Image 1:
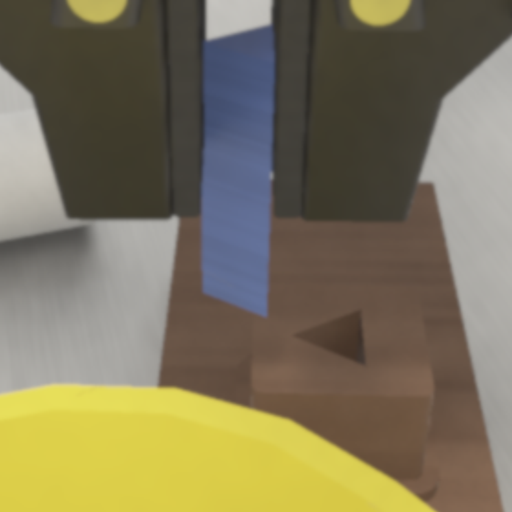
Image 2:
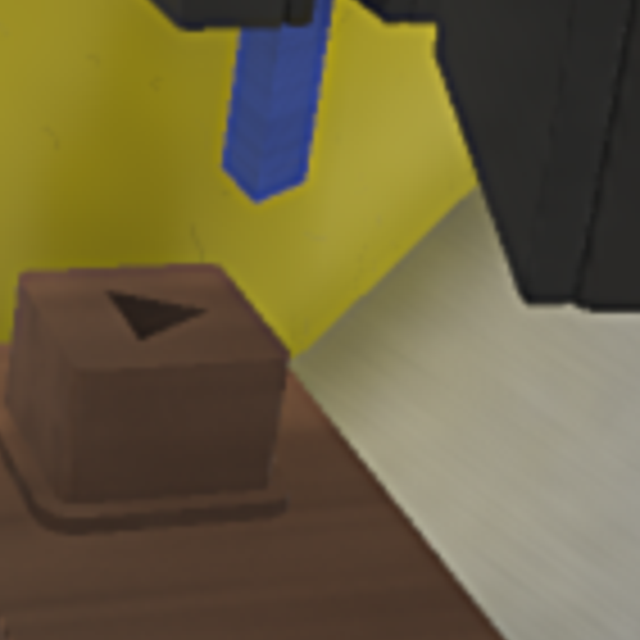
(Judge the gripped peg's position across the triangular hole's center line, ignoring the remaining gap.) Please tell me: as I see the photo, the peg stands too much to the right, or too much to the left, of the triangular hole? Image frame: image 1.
Too much to the left

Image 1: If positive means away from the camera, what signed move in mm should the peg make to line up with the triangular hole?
+5.2 mm
